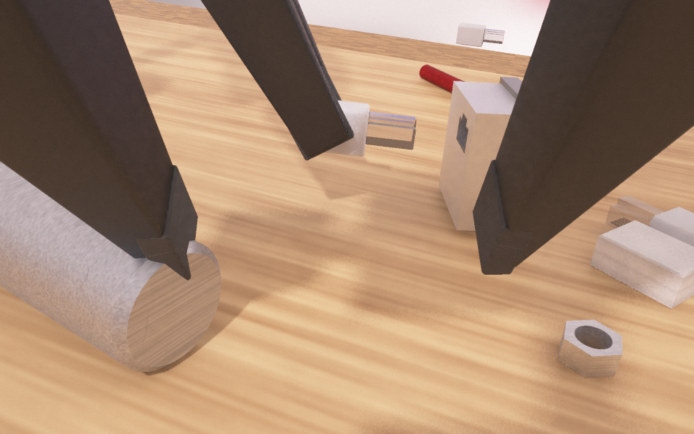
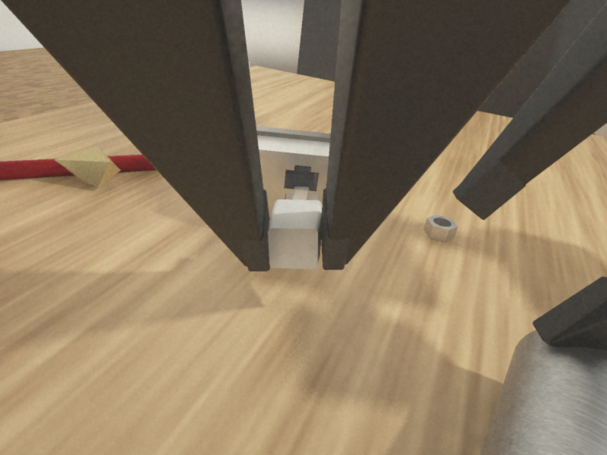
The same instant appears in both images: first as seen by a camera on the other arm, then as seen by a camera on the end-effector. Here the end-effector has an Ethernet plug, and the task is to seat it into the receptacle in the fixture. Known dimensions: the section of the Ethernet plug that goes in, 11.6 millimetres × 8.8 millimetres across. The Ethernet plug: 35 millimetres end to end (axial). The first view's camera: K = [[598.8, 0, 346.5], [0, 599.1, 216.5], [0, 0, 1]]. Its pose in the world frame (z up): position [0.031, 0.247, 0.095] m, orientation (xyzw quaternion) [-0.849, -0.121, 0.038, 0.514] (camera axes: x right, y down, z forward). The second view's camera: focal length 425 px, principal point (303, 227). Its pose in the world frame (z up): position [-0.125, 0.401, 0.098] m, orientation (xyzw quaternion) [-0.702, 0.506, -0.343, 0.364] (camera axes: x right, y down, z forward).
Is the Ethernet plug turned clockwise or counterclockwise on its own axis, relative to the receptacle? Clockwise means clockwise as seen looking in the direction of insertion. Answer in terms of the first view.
counterclockwise
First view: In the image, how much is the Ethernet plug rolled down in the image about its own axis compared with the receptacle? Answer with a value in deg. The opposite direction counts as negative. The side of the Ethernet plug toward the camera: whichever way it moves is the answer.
-7
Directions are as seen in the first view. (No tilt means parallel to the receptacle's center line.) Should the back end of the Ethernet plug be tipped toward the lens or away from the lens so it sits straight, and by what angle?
Toward the lens, 5°
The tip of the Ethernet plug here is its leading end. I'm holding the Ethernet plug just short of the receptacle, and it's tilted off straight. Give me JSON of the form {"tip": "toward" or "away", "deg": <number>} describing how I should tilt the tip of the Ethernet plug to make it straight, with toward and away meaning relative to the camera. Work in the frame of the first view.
{"tip": "away", "deg": 5}
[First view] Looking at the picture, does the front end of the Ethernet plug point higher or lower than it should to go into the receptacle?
lower
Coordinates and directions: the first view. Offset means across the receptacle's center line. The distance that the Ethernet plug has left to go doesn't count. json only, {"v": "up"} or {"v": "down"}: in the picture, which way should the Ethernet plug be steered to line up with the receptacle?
{"v": "up"}
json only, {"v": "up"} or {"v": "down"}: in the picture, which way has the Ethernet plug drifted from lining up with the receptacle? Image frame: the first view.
{"v": "down"}
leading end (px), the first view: (413, 135)
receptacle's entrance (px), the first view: (462, 134)
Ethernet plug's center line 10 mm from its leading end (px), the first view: (382, 131)
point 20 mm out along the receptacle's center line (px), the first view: (400, 131)
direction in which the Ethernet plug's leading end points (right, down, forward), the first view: [0.99, 0.12, -0.01]
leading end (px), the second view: (302, 200)
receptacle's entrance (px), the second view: (301, 180)
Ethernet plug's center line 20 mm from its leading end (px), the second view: (297, 225)
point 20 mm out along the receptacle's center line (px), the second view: (302, 203)
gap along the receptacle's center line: 15.5 mm
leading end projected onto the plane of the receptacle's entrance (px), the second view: (301, 183)
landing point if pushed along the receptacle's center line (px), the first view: (461, 137)
